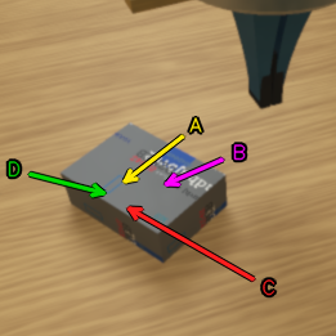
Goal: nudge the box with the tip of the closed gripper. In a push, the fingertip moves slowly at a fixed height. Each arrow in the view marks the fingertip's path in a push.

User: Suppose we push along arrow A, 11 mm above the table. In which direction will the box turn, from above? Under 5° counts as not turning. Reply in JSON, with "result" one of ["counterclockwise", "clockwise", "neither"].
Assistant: {"result": "counterclockwise"}
